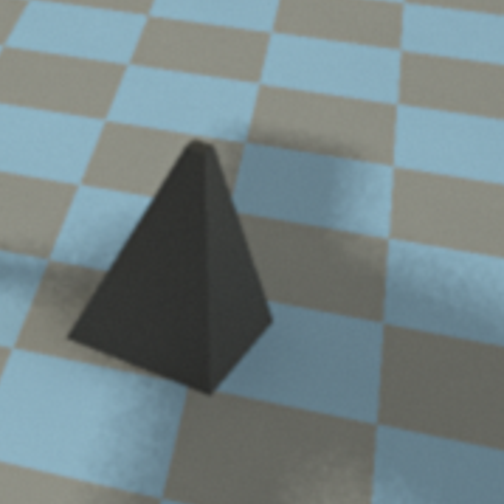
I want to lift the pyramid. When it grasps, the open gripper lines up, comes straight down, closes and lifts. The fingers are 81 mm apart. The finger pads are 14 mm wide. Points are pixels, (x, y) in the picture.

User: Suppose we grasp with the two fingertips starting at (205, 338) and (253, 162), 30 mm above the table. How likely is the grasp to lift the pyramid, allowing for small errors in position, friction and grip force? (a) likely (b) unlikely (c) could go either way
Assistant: c
